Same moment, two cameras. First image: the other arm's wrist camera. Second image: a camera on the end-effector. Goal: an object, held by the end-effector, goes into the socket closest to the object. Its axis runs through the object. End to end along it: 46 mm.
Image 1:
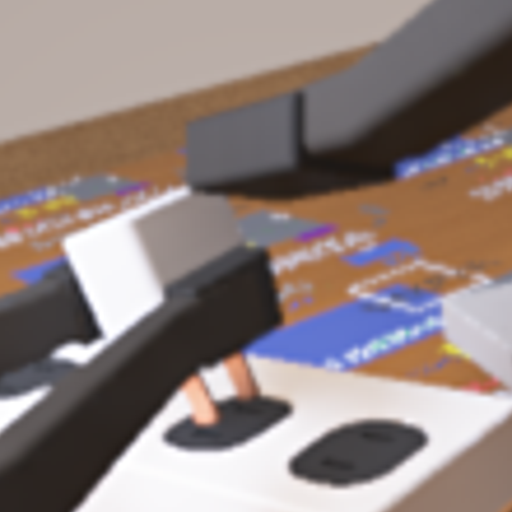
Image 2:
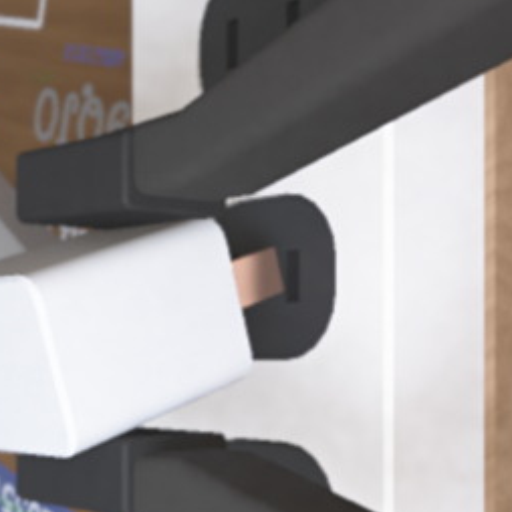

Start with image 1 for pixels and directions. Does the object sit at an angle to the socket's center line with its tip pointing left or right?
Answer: right

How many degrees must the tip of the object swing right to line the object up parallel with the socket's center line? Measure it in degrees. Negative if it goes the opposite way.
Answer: -13

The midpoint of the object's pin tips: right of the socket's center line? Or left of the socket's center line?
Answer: right

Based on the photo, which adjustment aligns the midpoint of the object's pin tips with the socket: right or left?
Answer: left

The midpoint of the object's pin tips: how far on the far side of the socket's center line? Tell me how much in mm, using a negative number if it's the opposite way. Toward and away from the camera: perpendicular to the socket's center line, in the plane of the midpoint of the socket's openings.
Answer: 0

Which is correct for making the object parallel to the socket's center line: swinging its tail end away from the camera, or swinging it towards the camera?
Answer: towards

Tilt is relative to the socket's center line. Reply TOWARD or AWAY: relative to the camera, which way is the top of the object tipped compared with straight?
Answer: AWAY
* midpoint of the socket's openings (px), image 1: (228,422)
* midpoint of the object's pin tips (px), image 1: (231,410)
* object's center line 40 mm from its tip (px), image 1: (153,234)
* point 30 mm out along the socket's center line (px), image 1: (202,288)
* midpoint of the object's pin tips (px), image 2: (244,271)
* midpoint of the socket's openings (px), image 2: (261,278)
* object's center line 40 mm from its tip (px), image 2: (21,354)
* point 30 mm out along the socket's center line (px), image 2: (90,270)
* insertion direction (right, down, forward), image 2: [0.81, 0.00, 0.59]
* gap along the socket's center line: 3 mm
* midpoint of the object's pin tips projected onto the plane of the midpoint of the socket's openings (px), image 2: (259,271)
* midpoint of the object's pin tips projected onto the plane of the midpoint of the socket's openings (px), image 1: (233,421)

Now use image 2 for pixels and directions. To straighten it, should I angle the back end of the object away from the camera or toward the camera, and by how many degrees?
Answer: Away from the camera, 3 degrees

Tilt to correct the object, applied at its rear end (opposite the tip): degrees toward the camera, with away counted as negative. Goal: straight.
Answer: -3°
